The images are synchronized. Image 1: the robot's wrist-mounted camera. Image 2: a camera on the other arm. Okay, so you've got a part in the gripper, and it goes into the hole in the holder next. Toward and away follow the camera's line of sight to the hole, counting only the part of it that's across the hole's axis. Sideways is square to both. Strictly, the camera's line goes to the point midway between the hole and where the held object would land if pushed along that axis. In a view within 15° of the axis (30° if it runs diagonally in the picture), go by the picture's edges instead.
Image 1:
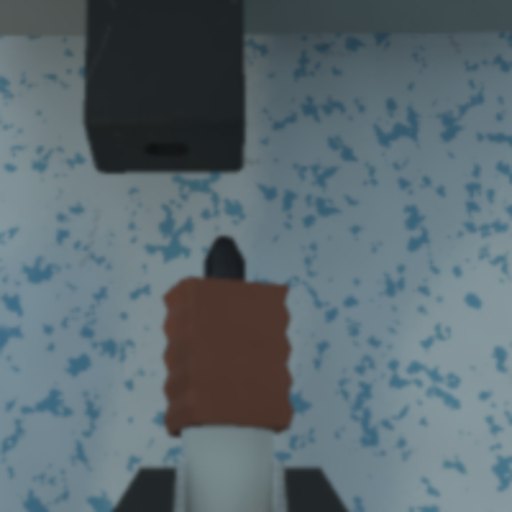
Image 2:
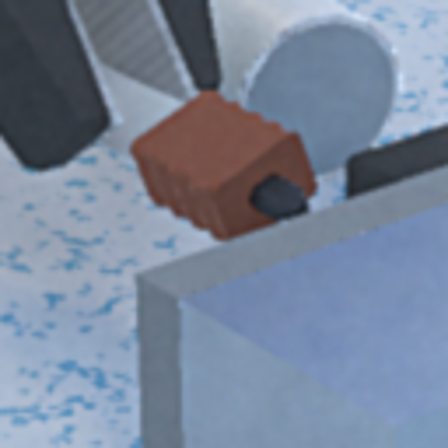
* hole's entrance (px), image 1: (167, 149)
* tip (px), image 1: (224, 238)
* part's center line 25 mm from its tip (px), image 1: (229, 480)
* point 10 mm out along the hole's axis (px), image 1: (166, 241)
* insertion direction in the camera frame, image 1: [-0.01, -0.95, 0.31]
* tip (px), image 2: (302, 211)
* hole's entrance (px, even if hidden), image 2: (407, 203)
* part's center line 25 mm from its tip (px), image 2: (150, 129)
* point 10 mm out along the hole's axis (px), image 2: (343, 170)
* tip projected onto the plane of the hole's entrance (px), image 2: (360, 242)
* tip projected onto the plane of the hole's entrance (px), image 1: (223, 157)
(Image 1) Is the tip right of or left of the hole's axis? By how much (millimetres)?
right, 5.9 mm
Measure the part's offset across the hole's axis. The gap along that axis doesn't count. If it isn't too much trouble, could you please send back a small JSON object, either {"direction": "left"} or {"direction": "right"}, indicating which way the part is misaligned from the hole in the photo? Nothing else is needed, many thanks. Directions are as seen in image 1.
{"direction": "right"}
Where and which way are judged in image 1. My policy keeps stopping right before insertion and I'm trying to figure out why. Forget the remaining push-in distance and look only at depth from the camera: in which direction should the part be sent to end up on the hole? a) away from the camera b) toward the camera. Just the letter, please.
b
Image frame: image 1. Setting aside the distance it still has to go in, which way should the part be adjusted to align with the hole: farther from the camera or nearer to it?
Nearer
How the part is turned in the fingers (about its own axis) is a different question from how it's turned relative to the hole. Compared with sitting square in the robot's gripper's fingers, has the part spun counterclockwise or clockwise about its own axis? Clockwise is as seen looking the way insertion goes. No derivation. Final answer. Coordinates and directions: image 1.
clockwise
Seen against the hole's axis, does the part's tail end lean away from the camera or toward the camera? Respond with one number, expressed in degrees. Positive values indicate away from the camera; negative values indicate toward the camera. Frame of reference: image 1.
-1
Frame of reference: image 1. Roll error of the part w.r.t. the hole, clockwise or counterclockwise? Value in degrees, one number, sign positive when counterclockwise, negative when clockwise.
-20
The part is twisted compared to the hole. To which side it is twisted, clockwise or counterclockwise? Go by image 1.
Clockwise
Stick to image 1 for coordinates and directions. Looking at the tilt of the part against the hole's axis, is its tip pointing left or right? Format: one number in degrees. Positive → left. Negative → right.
1
